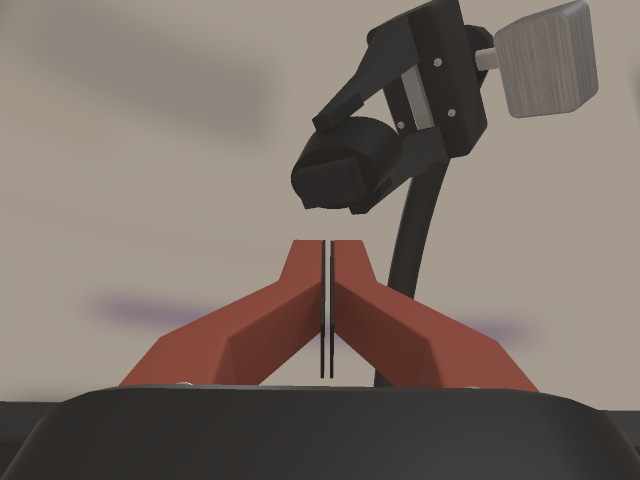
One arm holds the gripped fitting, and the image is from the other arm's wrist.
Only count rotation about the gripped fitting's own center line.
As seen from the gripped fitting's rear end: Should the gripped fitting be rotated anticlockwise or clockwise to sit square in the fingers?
clockwise
